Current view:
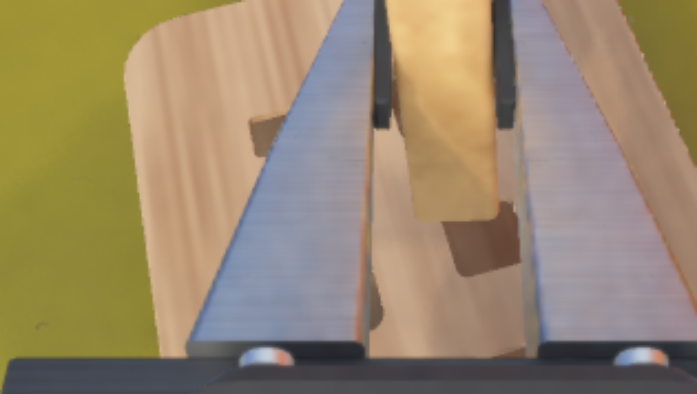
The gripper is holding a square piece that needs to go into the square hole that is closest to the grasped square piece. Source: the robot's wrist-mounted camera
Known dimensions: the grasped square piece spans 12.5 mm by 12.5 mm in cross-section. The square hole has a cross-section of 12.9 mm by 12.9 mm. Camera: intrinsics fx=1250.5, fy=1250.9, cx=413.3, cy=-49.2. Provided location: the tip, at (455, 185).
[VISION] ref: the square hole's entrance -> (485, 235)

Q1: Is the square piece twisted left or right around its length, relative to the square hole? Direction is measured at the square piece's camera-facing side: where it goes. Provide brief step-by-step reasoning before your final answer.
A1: Across its tip, its midline runs from (413, 187) to (497, 184)
Matched to the square hole, that would run from (415, 196) to (495, 175)
So it's rolled about 14° left
Answer: left
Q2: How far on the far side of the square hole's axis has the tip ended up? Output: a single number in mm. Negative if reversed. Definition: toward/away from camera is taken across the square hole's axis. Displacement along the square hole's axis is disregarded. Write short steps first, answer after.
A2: Tip at (455, 185), square hole at (485, 235)
Gap along the axis ≈ 29.4 mm
Pushed straight in, it lands at (462, 273)
Its miss has a component of 36.8 px toward the camera
Scale that way ≈ 5.47 px/mm
Offset = 36.8 / 5.47 = 6.7 mm
Answer: -6.7
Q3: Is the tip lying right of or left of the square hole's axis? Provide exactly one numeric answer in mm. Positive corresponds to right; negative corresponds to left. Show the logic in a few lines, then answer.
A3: Tip at (455, 185), square hole at (485, 235)
Gap along the axis ≈ 29.4 mm
Pushed straight in, it lands at (462, 273)
Its miss has a component of 25.1 px left
Scale that way ≈ 5.93 px/mm
Offset = 25.1 / 5.93 = 4.2 mm
Answer: -4.2
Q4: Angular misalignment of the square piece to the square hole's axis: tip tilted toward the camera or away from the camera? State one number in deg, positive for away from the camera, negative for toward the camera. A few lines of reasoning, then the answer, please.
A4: If it were straight, the square piece would be seen about 29° from end-on
It's seen about 33° from end-on
Its back end leans 33 - 29 = 4° away from the camera, so its tip points toward the camera
Answer: -4
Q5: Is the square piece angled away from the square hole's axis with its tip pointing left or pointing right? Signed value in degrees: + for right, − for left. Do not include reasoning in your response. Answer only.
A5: 0
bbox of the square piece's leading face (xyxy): [413, 149, 499, 224]
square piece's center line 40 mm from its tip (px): (441, 11)
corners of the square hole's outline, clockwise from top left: (438, 212), (510, 193), (533, 259), (459, 279)
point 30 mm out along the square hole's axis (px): (481, 143)
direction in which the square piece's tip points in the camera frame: [0.07, 0.68, 0.73]
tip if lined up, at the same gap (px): (481, 145)
